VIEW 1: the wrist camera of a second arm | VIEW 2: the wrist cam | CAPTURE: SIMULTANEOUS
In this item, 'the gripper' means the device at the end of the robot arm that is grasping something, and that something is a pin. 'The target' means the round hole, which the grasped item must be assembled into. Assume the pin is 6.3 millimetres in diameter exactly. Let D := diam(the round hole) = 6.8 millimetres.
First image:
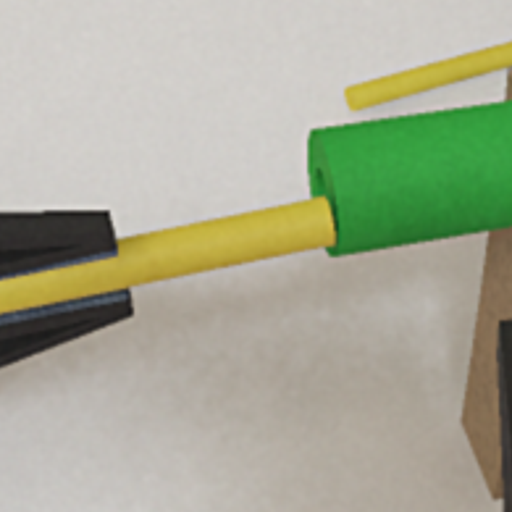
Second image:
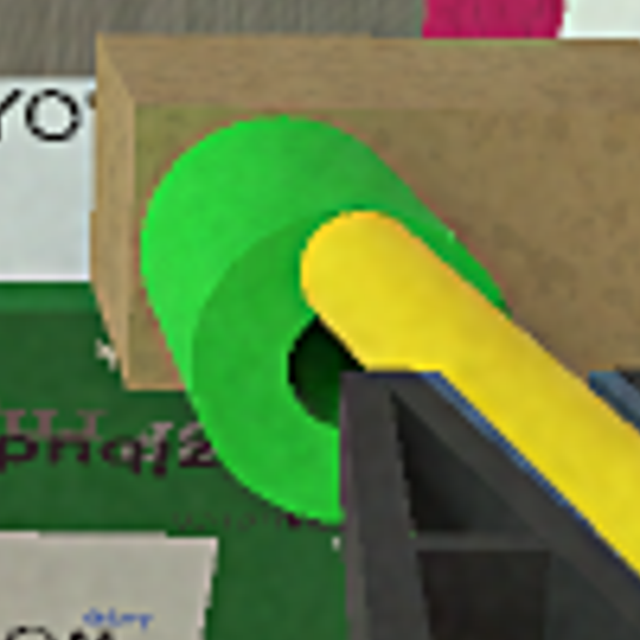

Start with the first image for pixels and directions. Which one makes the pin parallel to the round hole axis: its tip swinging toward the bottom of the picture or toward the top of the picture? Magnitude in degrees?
down, 3 degrees
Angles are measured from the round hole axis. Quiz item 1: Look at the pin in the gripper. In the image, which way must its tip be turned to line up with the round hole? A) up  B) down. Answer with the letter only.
B
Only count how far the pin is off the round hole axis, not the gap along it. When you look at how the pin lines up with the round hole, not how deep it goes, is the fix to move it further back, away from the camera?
Yes
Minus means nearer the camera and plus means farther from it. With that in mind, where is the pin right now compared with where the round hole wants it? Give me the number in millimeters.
-3.9 mm
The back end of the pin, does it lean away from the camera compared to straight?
Yes
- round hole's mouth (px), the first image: (321, 193)
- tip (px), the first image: (329, 220)
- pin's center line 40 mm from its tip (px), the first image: (17, 284)
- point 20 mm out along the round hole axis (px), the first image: (168, 217)
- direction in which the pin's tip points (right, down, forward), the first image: [0.98, -0.20, 0.03]
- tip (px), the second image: (361, 270)
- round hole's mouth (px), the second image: (353, 367)
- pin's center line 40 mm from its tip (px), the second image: (614, 521)
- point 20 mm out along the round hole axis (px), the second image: (425, 478)
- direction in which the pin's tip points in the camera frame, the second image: [0.00, -0.18, 0.98]
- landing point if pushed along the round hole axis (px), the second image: (359, 269)
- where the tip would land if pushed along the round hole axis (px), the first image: (332, 220)
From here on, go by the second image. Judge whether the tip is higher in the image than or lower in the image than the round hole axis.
higher
